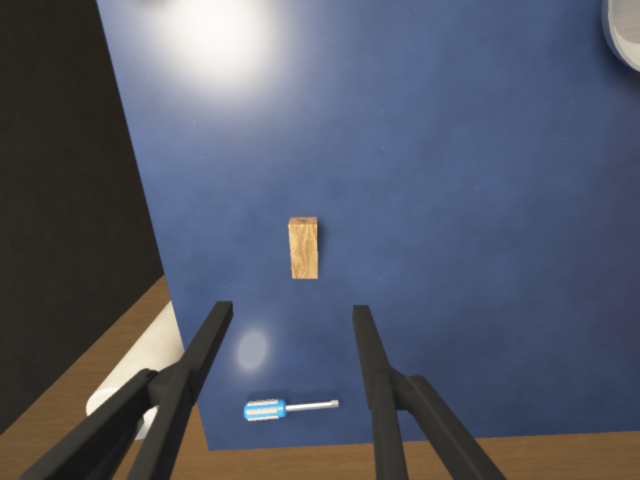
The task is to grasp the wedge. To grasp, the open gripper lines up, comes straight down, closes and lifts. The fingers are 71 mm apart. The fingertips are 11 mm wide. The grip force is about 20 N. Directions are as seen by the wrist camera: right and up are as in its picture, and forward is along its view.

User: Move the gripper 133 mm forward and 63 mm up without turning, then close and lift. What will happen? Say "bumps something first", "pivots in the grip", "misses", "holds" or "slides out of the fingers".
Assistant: holds

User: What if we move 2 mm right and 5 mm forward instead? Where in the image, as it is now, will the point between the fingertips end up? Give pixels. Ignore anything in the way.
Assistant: (296, 308)

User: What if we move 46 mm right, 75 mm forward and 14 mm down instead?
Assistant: (356, 306)

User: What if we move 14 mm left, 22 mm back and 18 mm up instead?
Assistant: (262, 286)

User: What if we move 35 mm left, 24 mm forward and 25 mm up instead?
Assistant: (244, 265)
